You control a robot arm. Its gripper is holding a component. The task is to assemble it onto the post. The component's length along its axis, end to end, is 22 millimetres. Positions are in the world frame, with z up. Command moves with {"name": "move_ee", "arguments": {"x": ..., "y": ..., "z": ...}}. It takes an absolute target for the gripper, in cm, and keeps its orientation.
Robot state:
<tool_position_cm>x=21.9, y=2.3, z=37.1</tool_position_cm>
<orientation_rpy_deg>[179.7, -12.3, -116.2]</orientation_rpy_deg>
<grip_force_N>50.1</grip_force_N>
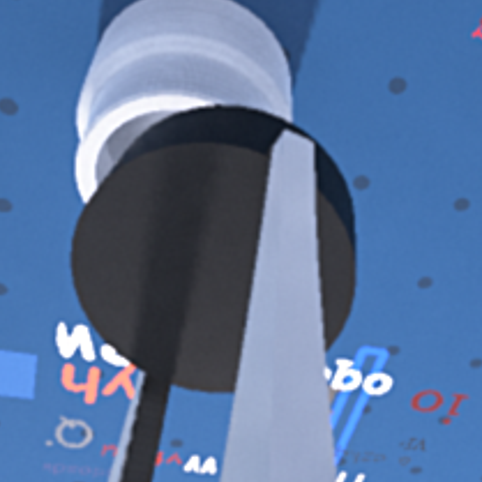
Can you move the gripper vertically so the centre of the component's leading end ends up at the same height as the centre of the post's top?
{"name": "move_ee", "arguments": {"x": 21.9, "y": 2.3, "z": 35.0}}
